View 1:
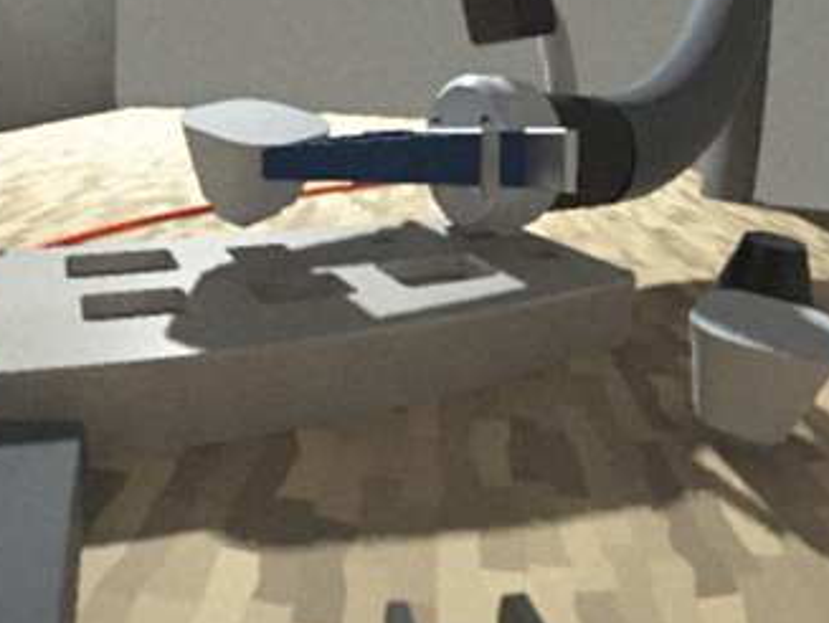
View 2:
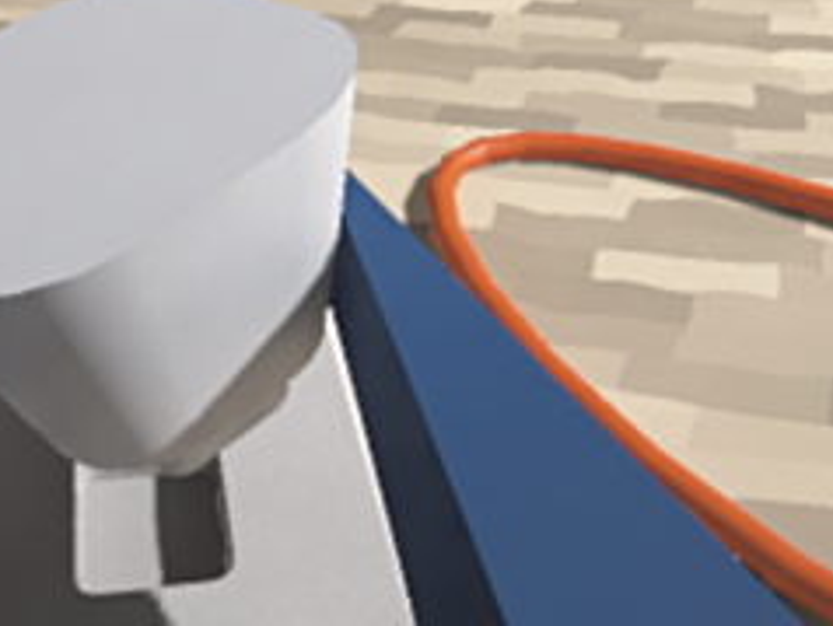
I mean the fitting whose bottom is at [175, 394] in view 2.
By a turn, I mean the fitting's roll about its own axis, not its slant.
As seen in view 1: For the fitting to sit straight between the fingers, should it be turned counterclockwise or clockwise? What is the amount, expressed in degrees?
clockwise, 31 degrees
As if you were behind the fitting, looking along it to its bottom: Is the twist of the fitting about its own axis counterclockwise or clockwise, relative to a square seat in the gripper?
counterclockwise
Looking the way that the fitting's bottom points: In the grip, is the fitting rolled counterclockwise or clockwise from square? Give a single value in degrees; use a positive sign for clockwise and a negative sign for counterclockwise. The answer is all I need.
-31
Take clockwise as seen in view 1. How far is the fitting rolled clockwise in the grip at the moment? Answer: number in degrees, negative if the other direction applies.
-31
